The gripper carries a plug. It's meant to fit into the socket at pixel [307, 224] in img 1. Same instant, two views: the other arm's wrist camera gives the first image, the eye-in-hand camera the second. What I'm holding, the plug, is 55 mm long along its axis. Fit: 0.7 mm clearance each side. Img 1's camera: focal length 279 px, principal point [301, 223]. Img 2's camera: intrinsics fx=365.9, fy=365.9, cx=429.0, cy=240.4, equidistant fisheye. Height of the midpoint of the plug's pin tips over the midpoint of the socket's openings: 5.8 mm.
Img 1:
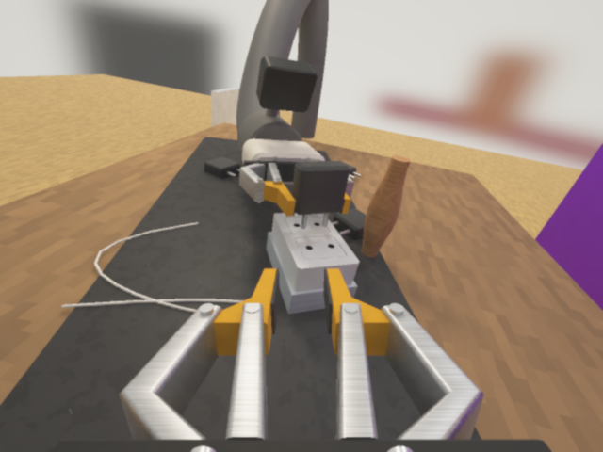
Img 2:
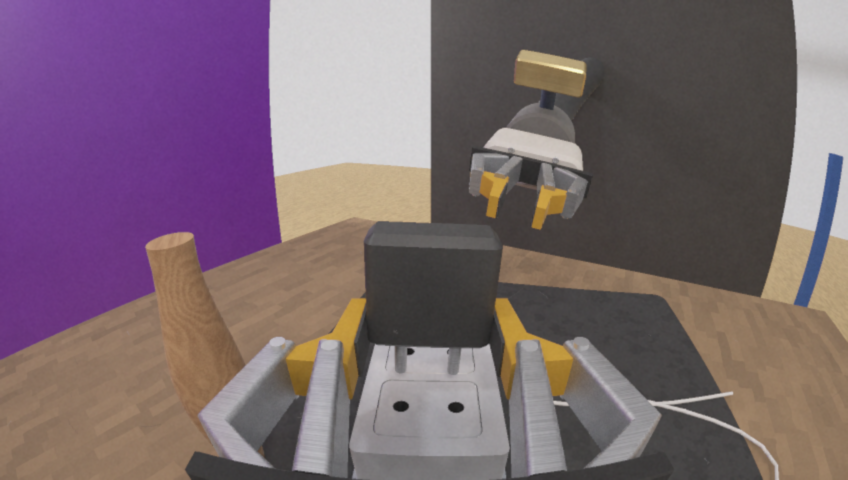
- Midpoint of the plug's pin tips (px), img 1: [314, 227]
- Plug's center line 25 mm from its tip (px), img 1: [317, 200]
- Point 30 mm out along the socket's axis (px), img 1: [312, 194]
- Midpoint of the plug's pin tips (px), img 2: [426, 371]
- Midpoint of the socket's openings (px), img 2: [428, 407]
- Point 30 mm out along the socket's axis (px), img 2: [428, 337]
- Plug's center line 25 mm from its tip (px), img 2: [429, 314]
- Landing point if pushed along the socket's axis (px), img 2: [426, 383]
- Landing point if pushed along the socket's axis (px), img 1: [312, 232]
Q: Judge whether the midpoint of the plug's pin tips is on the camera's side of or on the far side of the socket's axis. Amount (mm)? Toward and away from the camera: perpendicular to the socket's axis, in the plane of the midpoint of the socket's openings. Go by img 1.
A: Camera's side, 11.2 mm
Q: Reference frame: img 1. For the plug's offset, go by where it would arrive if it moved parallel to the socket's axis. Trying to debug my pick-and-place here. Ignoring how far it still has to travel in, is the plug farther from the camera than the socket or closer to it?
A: Closer
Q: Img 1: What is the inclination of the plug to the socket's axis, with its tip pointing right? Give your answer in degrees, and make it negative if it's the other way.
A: 3.0
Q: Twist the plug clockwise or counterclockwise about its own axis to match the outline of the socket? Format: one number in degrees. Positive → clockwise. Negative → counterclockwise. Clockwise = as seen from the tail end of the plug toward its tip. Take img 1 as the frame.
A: 1.5
